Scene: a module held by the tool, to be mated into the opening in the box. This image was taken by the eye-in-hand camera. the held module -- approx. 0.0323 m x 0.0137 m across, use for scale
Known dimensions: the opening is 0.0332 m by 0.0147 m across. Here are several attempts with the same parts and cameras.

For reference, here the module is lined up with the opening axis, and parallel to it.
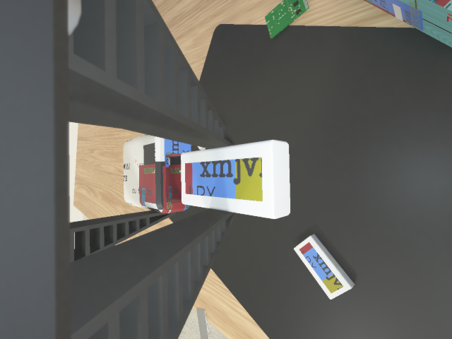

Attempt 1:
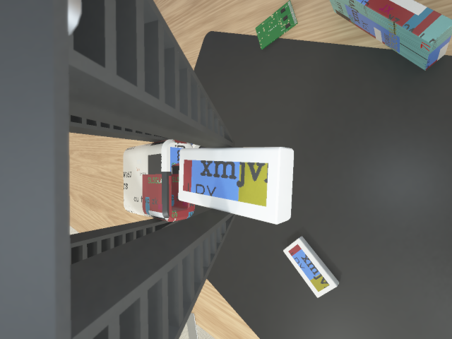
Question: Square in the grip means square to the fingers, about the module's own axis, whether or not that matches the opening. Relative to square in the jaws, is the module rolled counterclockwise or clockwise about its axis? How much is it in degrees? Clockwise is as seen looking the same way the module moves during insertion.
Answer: 0°
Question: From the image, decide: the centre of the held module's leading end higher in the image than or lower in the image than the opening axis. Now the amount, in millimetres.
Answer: 8.9 mm higher
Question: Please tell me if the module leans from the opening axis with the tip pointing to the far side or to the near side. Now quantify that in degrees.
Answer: 0°
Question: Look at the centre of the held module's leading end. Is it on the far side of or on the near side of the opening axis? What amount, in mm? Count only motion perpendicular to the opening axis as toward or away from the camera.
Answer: 9.8 mm to the near side
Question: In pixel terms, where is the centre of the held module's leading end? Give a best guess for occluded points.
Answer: (187, 174)
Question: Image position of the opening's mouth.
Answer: (180, 187)
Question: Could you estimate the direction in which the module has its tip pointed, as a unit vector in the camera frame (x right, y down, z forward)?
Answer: [-0.74, -0.05, 0.67]
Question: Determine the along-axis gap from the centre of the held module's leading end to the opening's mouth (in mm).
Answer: 19.8

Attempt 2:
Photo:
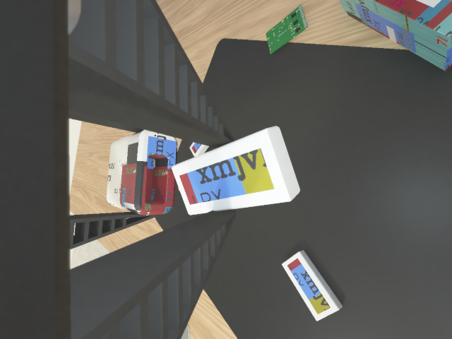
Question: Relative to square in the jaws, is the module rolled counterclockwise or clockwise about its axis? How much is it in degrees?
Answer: 15° counterclockwise
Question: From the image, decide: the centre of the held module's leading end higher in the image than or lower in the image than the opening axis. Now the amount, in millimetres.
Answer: 4.6 mm lower
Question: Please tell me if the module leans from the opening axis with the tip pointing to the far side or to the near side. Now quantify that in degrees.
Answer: 4° to the near side
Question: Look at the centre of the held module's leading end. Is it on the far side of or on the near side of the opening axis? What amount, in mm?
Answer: 8.7 mm to the far side
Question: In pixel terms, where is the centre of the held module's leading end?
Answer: (187, 187)
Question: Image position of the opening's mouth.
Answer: (157, 179)
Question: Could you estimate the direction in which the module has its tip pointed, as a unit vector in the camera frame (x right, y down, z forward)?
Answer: [-0.73, 0.22, 0.64]
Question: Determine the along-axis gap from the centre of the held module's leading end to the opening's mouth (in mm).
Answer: 24.1

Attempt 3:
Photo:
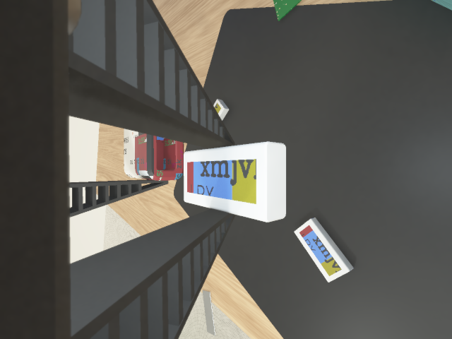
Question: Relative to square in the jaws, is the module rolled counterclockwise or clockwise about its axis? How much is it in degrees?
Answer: 0°
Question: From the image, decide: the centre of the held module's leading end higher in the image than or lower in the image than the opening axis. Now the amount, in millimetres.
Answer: 20.8 mm lower
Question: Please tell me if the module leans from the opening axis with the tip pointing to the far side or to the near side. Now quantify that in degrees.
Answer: 0°
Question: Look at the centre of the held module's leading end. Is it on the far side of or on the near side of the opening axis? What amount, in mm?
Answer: 3.8 mm to the far side
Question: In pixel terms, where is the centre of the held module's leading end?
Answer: (192, 176)
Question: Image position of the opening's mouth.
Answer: (166, 147)
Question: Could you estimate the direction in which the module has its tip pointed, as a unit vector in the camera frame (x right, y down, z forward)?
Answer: [-0.63, 0.00, 0.78]
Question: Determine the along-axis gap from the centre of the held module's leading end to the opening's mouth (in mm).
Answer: 28.4
